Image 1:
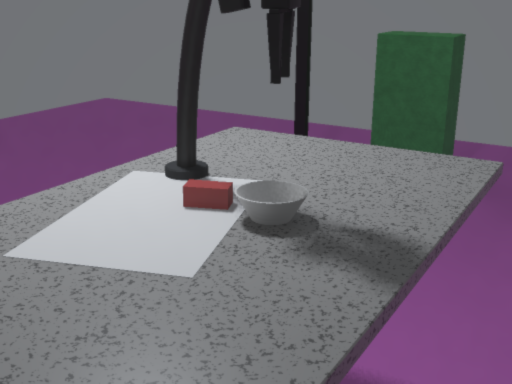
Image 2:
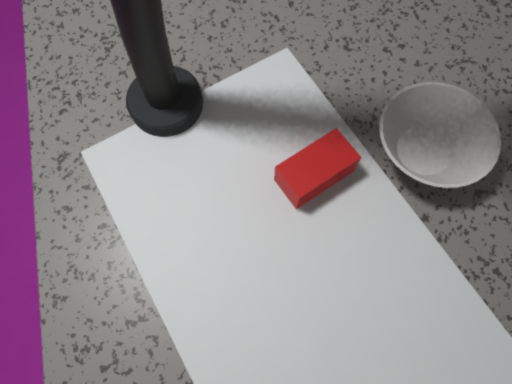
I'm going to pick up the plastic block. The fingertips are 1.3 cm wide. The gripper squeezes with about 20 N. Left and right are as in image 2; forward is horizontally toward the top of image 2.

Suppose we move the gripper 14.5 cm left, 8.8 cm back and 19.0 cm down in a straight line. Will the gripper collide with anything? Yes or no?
No
